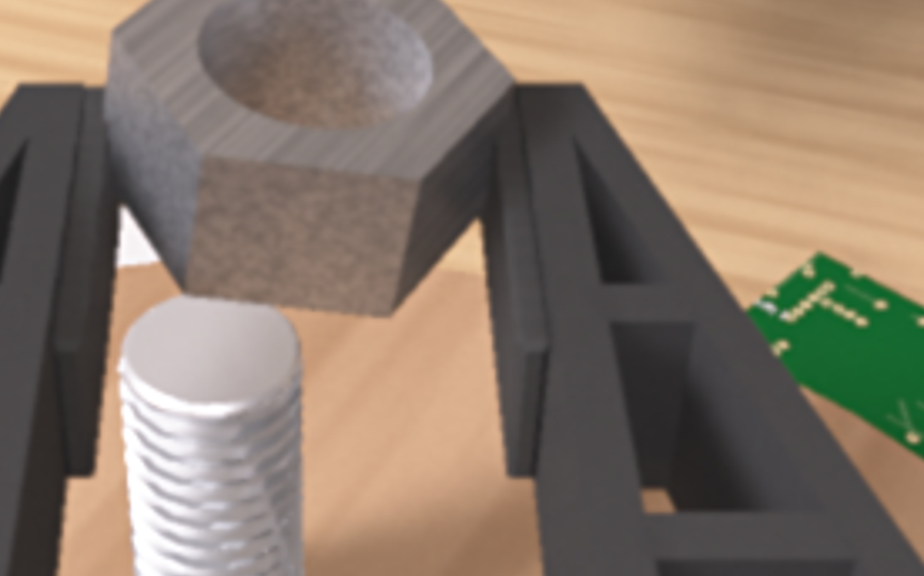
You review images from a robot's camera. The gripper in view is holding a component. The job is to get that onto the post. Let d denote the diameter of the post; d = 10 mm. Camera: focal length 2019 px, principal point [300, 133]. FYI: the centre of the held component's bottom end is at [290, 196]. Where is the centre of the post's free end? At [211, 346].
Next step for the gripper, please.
Swing the component's back end 7.5° left and 2.8° away from the camera, pivoting on its leading end. Shift the component 4 mm left and 4 mm away from the camera. Then slide it straight on.

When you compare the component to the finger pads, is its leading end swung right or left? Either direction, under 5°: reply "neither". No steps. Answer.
Left

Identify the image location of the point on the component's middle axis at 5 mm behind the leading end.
[304, 114]

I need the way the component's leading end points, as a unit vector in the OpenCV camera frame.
[-0.13, 0.77, 0.62]

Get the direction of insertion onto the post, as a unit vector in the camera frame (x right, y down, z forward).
[0.00, 0.81, 0.59]

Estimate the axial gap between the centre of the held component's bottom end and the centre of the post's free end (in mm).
13 mm

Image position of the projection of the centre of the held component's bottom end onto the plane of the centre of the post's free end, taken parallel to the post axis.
[291, 397]

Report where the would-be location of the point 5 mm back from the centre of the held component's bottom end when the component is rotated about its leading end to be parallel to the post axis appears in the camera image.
[290, 111]
